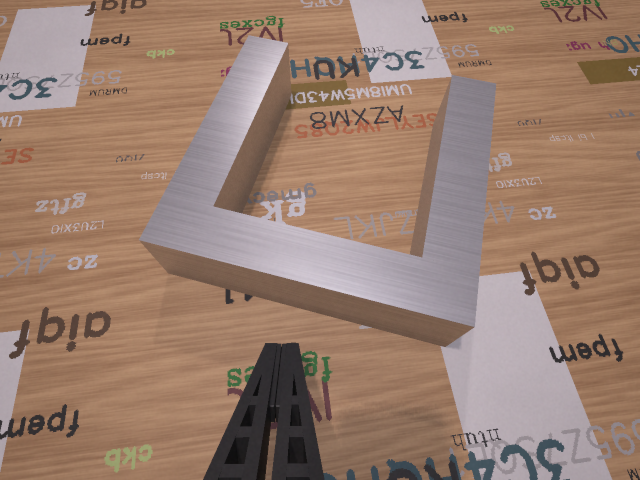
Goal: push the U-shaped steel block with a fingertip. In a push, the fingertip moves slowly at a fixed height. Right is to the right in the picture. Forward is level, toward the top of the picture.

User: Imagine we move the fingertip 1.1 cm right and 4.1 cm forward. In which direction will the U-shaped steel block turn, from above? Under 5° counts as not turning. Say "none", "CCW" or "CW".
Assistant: none
